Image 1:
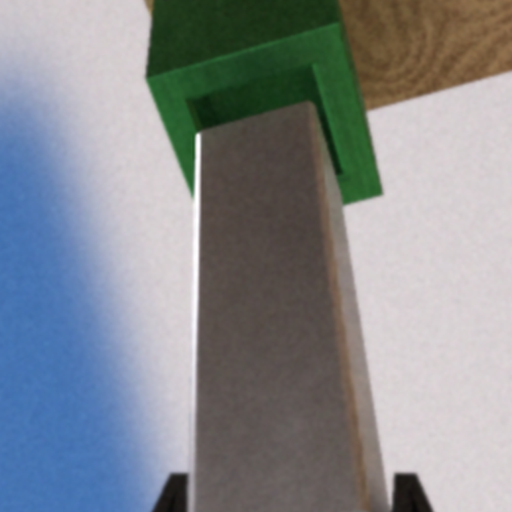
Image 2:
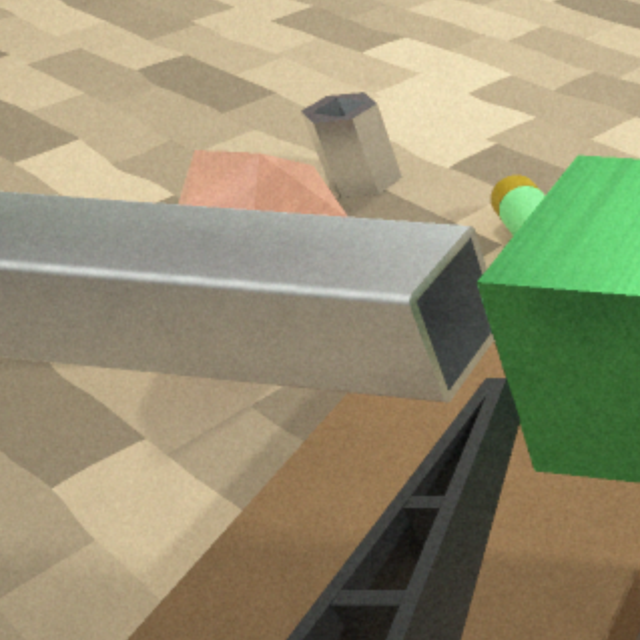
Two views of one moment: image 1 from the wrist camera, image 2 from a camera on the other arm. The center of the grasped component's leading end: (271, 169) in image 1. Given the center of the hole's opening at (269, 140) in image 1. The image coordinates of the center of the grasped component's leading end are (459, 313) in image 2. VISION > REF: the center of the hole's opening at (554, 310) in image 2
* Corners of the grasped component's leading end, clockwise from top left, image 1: (194, 132), (313, 99), (343, 203), (232, 233)
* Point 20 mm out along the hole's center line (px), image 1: (274, 199)
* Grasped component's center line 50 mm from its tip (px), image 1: (284, 356)
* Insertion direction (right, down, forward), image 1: [-0.06, -0.68, 0.73]
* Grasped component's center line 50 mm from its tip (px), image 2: (165, 287)
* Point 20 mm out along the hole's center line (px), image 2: (431, 299)
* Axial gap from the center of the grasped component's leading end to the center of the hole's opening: 14.2 mm
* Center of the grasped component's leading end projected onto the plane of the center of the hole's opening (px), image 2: (548, 321)
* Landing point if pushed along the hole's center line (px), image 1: (268, 128)

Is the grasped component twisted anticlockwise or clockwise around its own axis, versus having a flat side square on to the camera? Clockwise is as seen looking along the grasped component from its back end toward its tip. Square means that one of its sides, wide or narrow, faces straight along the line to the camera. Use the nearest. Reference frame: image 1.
Anticlockwise

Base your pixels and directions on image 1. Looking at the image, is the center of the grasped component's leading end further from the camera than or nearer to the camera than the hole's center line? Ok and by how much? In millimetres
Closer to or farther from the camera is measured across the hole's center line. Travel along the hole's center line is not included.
Nearer, 2.3 mm

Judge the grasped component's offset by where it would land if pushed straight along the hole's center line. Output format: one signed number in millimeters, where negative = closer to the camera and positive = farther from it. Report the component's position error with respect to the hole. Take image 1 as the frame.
-2.3

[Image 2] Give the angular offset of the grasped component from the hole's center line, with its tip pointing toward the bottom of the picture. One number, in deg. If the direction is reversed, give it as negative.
0
